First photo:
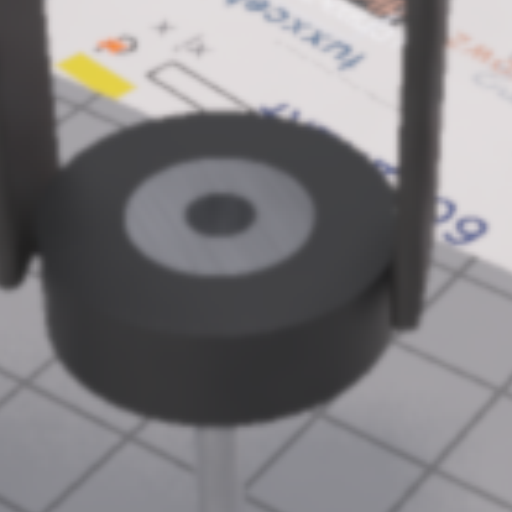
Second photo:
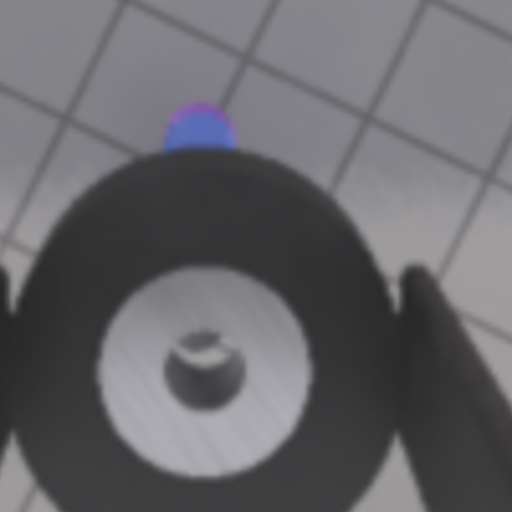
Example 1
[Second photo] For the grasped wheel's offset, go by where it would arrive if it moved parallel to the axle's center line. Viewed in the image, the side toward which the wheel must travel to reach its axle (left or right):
Left
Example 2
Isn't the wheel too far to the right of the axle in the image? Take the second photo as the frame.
Yes
